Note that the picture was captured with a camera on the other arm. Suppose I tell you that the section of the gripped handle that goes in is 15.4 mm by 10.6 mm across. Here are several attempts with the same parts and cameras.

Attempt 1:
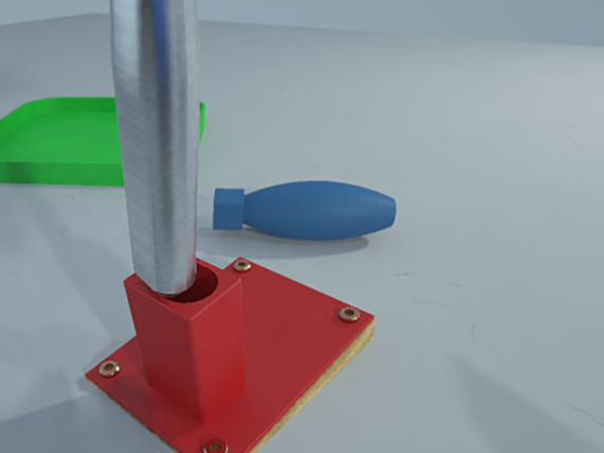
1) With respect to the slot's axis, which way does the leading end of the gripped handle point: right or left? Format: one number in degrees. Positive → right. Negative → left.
-6
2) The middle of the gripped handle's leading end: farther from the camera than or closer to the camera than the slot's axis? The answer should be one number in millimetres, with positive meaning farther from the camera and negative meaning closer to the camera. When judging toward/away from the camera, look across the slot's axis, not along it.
-2
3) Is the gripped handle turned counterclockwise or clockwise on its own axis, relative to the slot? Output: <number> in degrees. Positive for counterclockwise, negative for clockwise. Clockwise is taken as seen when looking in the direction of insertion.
-7
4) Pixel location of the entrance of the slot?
(180, 279)
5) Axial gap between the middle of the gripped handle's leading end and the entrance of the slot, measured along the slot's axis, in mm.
1 mm

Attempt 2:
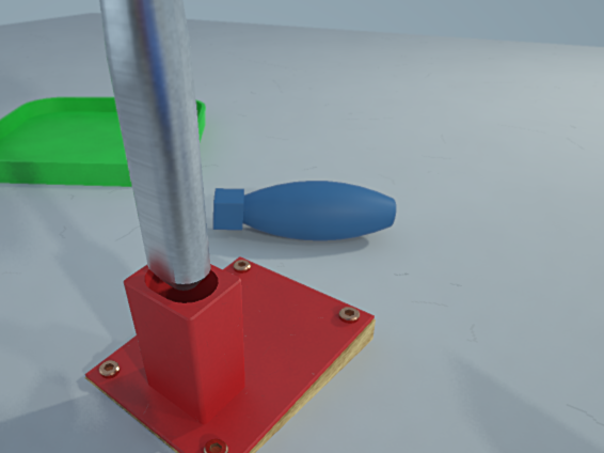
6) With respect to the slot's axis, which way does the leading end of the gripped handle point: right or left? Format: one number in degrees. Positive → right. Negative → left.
0
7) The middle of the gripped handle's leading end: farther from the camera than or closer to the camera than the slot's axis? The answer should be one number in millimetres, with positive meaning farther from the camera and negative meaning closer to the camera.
0
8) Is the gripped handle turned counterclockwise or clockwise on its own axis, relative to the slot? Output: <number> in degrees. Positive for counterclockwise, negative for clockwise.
0
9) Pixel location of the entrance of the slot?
(180, 279)
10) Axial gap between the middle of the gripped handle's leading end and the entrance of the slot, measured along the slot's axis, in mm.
0 mm

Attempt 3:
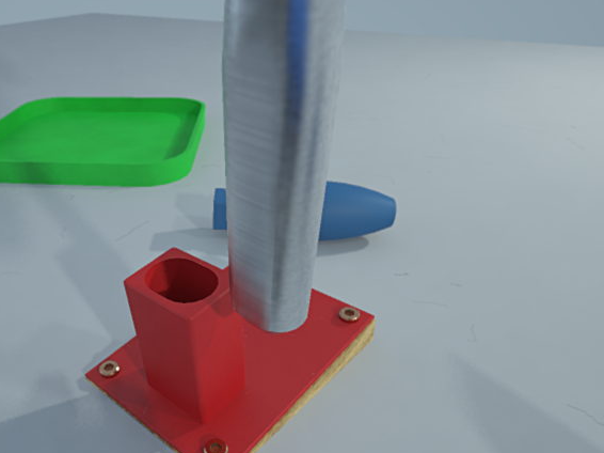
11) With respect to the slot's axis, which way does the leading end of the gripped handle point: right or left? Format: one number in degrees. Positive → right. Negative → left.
-1
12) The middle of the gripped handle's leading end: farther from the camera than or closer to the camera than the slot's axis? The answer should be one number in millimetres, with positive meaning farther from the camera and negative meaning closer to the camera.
-17
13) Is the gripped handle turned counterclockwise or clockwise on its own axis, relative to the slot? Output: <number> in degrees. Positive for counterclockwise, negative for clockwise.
0
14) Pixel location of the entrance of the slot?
(180, 279)
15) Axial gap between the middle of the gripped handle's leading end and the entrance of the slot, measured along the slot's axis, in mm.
2 mm

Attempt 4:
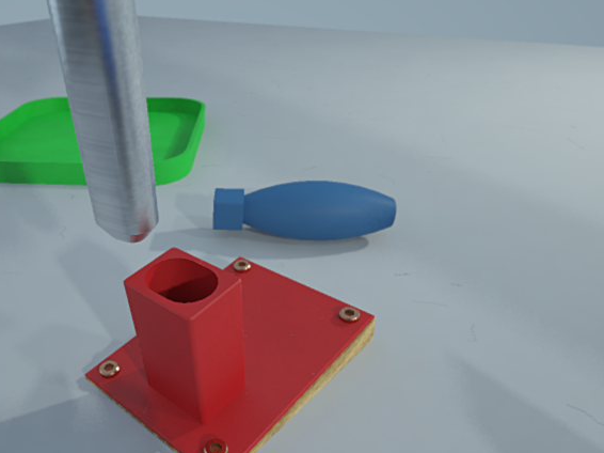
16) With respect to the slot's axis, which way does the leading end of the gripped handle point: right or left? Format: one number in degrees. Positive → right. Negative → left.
-3
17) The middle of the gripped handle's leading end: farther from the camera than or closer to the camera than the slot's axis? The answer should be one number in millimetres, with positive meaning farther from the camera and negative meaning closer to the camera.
+11
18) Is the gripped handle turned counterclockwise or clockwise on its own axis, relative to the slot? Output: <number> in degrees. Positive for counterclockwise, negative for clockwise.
+16
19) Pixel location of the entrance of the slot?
(180, 279)
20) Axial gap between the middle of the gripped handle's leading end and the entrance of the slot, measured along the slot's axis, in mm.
7 mm
